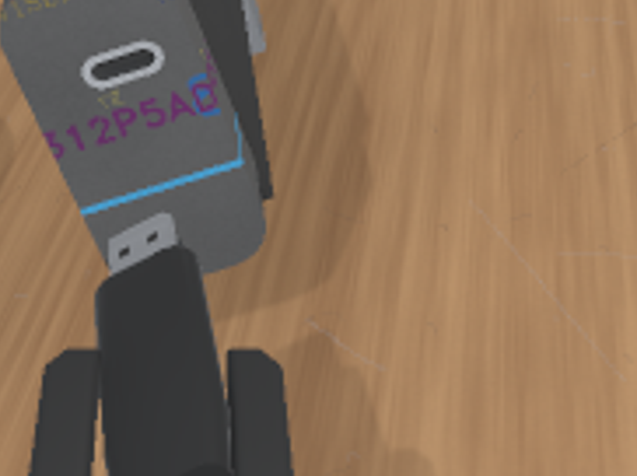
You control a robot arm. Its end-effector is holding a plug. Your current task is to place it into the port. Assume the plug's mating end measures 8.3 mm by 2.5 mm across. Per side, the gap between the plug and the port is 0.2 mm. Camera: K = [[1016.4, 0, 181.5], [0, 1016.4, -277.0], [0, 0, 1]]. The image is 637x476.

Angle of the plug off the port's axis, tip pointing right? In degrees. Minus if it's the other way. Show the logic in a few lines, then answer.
Tip at (140, 231)
20 mm back along its center line: (159, 381)
If it were straight, that would be at (139, 388)
The difference has a component of 20.4 px right
At about 10.15 px/mm, that's 20.4 / 10.15 = 2.0 mm
Its tail end leans asin(2.0 / 20) = 6° that way, so its tip points left
So: -6
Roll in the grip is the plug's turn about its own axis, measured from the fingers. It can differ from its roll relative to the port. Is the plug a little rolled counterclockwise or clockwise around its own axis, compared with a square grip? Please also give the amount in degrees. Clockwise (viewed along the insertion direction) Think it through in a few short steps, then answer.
Across its tip, its midline runs from (109, 247) to (171, 215)
Square in the fingers, that would run from (105, 234) to (174, 227)
So it's rolled about 27° counterclockwise
So: Counterclockwise, 27°
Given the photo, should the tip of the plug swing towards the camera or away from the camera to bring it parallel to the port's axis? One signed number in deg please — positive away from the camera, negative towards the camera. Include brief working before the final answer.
If it were straight, the plug would be seen about 44° from end-on
It's seen about 42° from end-on
Its tail end leans 44 - 42 = 2° towards the camera, so its tip points away from the camera
So: -2
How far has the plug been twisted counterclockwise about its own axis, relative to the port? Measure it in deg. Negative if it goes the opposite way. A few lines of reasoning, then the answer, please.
Across its tip, its midline runs from (109, 247) to (171, 215)
Matched to the port, that would run from (107, 244) to (172, 218)
So it's rolled about 7° counterclockwise
So: 7
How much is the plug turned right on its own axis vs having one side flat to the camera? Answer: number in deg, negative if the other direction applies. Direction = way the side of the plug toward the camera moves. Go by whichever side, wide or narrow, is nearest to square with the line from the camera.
-21
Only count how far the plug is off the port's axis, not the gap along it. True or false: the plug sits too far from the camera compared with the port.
True
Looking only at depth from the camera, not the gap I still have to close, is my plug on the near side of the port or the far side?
It's on the far side.
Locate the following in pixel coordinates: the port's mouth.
(122, 64)
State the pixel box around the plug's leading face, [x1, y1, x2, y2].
[107, 210, 172, 251]
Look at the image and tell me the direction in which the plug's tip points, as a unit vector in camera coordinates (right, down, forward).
[-0.14, -0.26, 0.96]
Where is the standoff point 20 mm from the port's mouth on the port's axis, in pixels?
(119, 176)
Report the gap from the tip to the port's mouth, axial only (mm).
16.5 mm
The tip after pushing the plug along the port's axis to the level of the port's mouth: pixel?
(140, 134)
